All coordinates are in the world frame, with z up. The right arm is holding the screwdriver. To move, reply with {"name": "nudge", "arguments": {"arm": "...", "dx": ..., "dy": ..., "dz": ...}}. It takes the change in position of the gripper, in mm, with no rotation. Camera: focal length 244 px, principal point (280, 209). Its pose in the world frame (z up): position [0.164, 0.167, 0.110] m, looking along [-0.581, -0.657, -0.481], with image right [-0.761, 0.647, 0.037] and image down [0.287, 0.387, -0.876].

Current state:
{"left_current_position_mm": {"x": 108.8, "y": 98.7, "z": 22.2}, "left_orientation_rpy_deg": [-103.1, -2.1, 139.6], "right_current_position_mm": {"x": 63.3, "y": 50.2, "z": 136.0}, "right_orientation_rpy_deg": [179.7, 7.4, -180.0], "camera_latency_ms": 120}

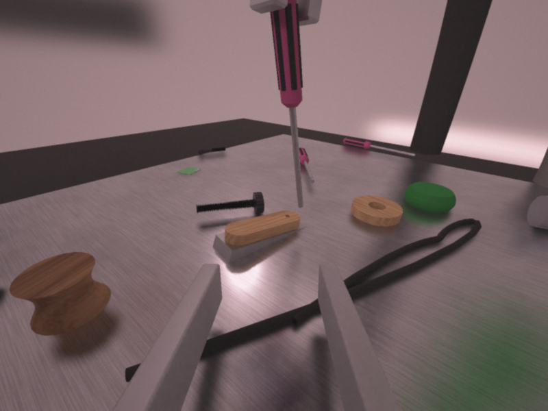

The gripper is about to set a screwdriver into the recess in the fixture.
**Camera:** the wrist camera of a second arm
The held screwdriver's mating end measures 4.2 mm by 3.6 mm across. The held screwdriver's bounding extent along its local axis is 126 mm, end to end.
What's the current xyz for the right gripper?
{"x": 63.3, "y": 50.2, "z": 136.0}
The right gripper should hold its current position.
{"name": "nudge", "arguments": {"arm": "right", "dx": 0.0, "dy": 0.0, "dz": 0.0}}
